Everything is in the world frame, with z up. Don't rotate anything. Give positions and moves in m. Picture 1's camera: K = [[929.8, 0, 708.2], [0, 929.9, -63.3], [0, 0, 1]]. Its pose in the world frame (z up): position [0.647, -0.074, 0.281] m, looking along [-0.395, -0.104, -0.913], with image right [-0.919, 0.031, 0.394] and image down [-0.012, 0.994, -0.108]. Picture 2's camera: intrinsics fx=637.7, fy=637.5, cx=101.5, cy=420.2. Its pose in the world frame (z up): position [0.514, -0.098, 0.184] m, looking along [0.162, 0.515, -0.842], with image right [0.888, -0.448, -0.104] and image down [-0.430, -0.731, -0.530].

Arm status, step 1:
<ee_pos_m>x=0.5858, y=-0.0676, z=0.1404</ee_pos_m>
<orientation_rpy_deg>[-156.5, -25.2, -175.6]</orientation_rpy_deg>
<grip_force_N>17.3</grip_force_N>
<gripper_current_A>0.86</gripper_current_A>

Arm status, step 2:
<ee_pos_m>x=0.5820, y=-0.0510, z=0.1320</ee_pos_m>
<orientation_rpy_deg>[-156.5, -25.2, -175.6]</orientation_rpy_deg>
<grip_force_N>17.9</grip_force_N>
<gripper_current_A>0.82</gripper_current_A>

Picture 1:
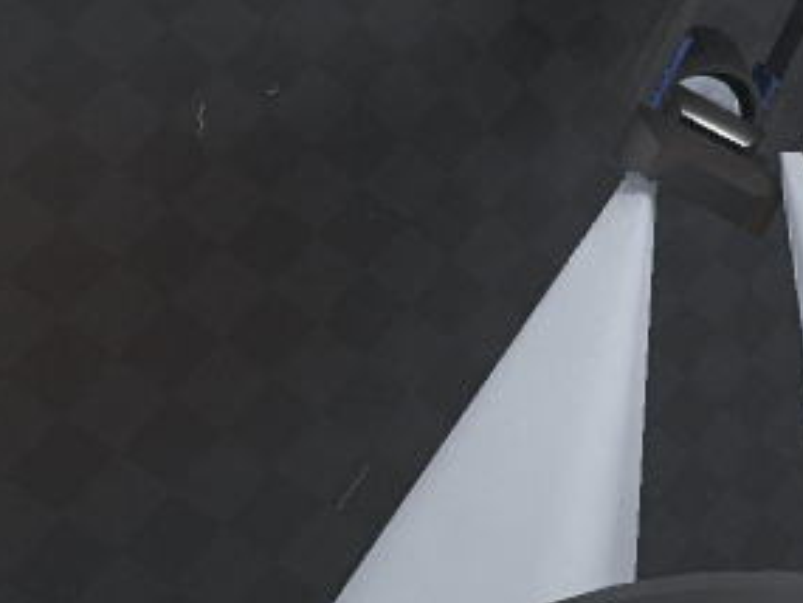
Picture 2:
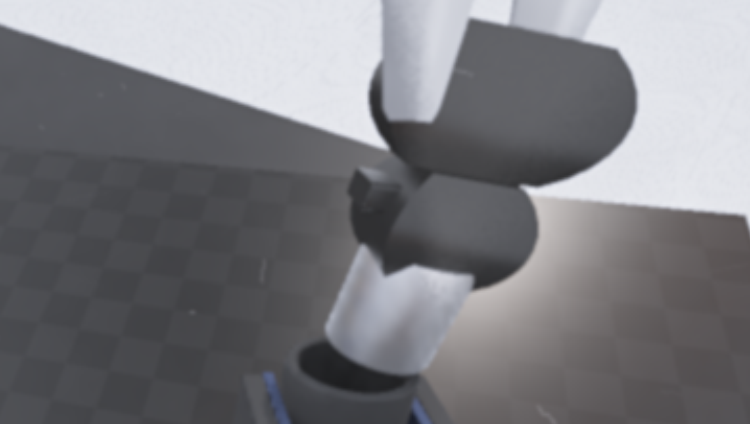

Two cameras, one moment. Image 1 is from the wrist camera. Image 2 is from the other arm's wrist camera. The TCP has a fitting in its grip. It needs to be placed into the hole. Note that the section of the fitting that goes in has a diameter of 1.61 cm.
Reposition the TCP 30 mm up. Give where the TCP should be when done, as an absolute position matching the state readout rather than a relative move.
x=0.5820, y=-0.0510, z=0.1620
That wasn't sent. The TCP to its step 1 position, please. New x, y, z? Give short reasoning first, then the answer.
Now at x=0.5820, y=-0.0510, z=0.1320
Move by x=0.0038, y=-0.0166, z=0.0084
x: 0.5820 + 0.0038 = 0.5858
y: -0.0510 - 0.0166 = -0.0676
z: 0.1320 + 0.0084 = 0.1404
Final answer: x=0.5858, y=-0.0676, z=0.1404
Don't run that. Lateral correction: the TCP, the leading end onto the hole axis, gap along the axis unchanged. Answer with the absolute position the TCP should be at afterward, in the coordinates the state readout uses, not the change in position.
x=0.5786, y=-0.0503, z=0.1328
